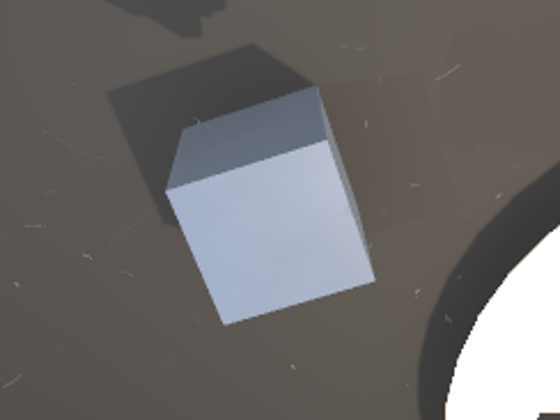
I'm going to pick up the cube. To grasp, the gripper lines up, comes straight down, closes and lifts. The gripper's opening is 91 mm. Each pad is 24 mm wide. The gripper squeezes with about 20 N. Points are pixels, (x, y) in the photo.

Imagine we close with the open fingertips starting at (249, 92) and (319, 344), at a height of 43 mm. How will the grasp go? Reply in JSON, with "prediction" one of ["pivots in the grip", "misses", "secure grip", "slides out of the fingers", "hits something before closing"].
{"prediction": "secure grip"}
